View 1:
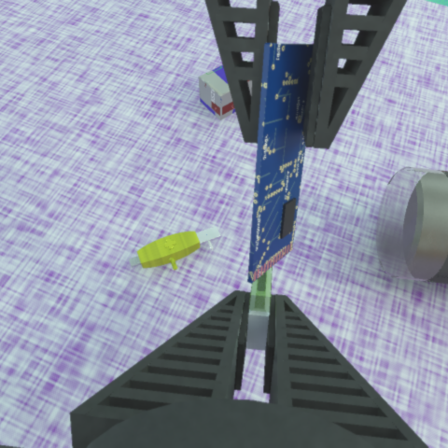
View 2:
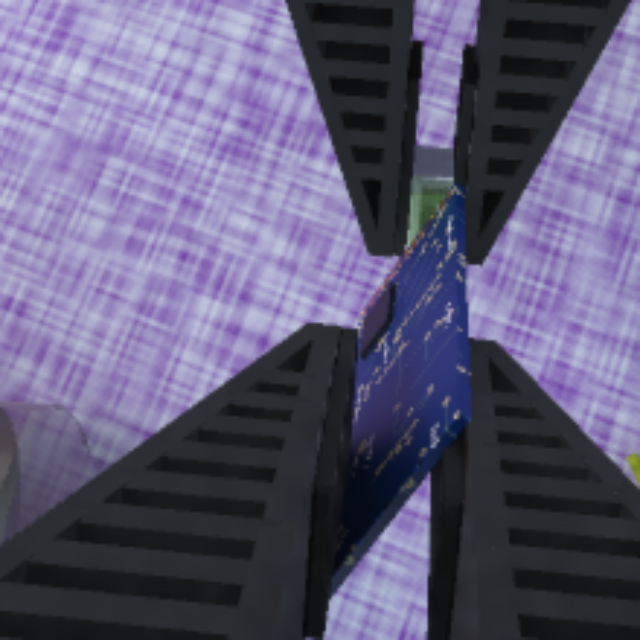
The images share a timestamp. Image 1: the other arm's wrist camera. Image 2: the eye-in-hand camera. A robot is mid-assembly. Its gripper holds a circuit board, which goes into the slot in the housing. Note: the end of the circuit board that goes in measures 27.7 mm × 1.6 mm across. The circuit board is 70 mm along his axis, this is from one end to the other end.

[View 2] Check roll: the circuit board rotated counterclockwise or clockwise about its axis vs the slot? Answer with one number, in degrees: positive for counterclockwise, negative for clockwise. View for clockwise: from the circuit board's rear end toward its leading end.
-29
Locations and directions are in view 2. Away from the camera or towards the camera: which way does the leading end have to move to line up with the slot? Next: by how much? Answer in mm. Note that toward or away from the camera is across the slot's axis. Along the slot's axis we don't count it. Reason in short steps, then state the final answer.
View 2: leading end at (410, 251), slot at (424, 286)
View 1: leading end at (271, 265), slot at (263, 268)
Let g be the gap along the axis, d the offset away from view 2's camera, and s the offset to the right in view 2
s ≈ -2.6 mm
In view 2 it looks -5.3 mm out along the axis: 0.42 g + 0.91 d + 0.01 s = -5.3
In view 1 it looks 1.4 mm out along the axis: 0.84 g + 0.54 d - 0.02 s = 1.4
Solving: g = 7.6 mm, d = -9.3 mm
Answer: 9.3 mm away
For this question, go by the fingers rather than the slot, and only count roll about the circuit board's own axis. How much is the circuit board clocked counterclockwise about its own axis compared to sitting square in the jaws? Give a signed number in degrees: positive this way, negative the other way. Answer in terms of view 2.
-29
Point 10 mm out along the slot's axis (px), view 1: (265, 245)
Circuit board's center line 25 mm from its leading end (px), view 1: (278, 198)
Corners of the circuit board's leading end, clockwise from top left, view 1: (247, 282), (288, 248), (292, 250), (251, 284)
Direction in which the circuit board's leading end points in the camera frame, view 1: [-0.06, 0.89, 0.45]
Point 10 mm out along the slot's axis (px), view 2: (422, 312)
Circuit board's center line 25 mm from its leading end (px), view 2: (405, 321)
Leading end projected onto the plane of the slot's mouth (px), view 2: (411, 234)
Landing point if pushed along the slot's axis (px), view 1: (269, 283)
